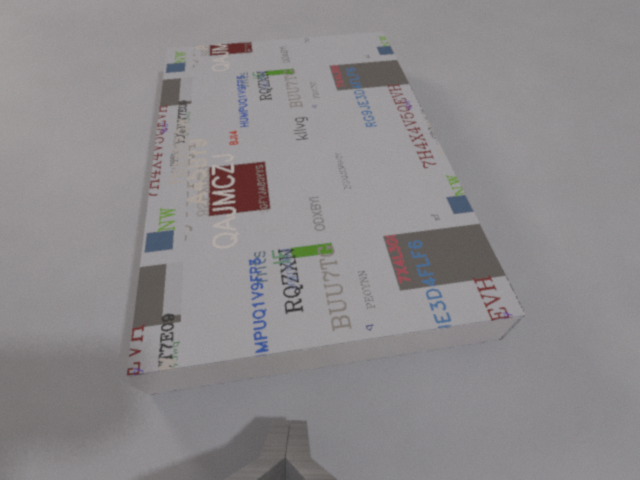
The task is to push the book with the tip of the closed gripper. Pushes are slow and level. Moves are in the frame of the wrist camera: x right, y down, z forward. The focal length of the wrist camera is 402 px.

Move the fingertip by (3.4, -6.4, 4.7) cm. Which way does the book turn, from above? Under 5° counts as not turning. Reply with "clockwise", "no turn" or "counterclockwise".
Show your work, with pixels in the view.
The push goes from (290, 441) to (371, 251).
In the view, it goes mostly up.
The center of mass is at (298, 162). Projected to the push's height, it's at (299, 167).
The push's line passes right of the center of mass.
Pushing up, right of the center of mass, turns it counterclockwise.
Answer: counterclockwise

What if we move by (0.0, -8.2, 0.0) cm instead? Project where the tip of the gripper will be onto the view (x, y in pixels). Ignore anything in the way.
(290, 204)

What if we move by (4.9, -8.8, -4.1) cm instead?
(480, 164)
